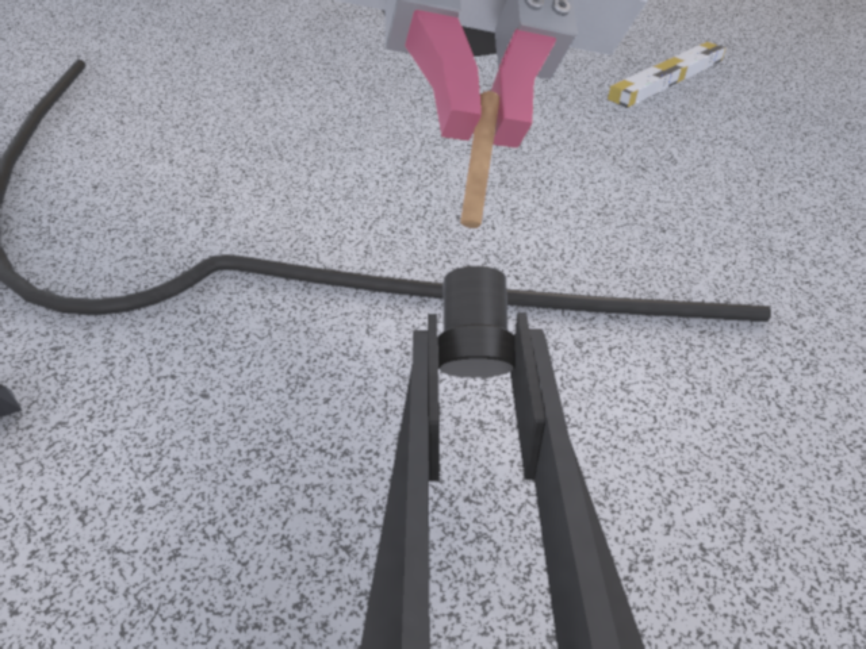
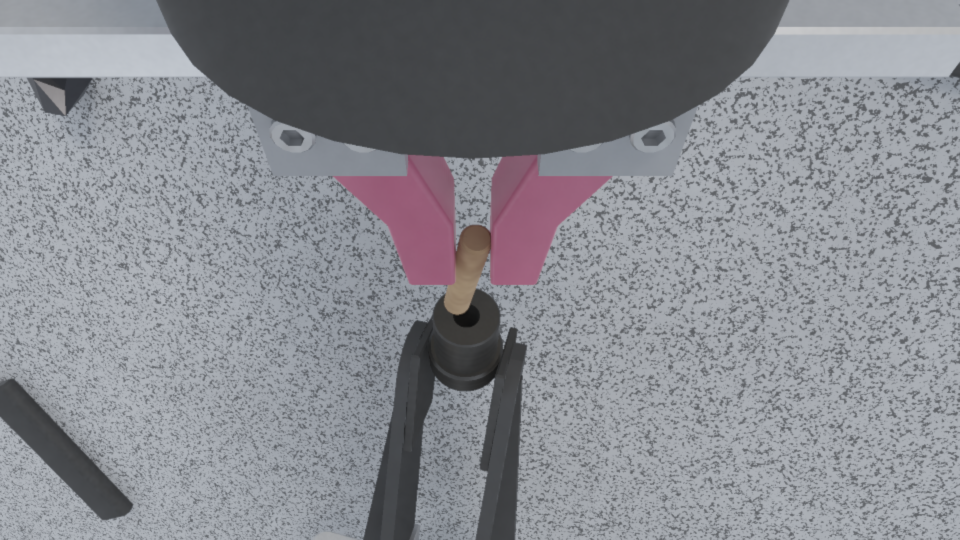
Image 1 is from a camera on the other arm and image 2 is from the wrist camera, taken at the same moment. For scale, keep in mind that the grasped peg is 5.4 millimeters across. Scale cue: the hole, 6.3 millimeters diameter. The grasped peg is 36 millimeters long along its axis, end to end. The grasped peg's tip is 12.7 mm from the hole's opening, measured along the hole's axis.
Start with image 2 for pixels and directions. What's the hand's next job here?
Swing the grasped peg's back end 5 deg left and 13 deg farther from the camera, pivoting on its tip. Shift the grasped peg 2.2 mm right and 3.7 mm farther from the camera. Then guide it straight in.
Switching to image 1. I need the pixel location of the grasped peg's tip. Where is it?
[470, 225]
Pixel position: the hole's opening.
[474, 278]
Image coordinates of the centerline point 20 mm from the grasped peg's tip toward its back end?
[481, 152]
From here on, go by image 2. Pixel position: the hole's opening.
[466, 315]
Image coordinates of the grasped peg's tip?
[456, 302]
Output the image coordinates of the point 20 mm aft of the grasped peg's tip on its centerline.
[466, 271]
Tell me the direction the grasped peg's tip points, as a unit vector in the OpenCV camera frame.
[-0.11, 0.35, 0.93]
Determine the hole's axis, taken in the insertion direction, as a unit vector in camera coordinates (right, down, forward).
[-0.02, 0.54, 0.84]
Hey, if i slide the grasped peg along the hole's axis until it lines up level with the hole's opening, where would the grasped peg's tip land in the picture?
[456, 329]
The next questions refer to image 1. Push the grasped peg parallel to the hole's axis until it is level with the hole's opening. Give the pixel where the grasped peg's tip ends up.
[471, 271]
